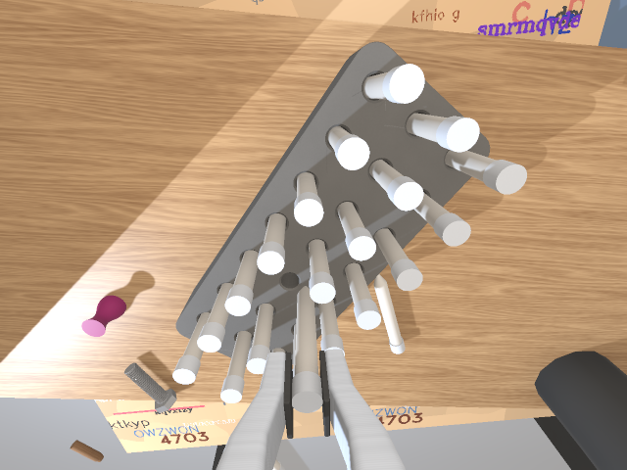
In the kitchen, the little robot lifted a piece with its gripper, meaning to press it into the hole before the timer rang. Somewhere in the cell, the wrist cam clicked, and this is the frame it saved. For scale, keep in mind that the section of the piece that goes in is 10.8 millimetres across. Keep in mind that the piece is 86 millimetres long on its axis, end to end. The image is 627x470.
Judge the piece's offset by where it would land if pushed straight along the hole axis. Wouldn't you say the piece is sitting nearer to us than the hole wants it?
No

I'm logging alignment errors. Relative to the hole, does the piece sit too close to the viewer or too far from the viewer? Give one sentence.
It sits too far from the viewer.

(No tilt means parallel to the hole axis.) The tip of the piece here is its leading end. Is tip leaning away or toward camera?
away

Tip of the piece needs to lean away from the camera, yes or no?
No

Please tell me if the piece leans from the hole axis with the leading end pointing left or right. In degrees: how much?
right, 1°

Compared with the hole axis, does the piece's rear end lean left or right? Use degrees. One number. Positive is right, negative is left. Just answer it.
-1

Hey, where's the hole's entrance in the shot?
[290, 281]

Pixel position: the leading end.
[305, 287]

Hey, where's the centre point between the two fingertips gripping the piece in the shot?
[306, 368]

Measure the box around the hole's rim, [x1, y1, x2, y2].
[280, 273, 299, 289]

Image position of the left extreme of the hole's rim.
[280, 281]

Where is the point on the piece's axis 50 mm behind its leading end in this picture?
[306, 339]

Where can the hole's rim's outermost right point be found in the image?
[299, 281]

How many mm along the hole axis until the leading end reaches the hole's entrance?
3.1 mm

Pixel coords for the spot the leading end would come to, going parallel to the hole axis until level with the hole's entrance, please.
[305, 284]
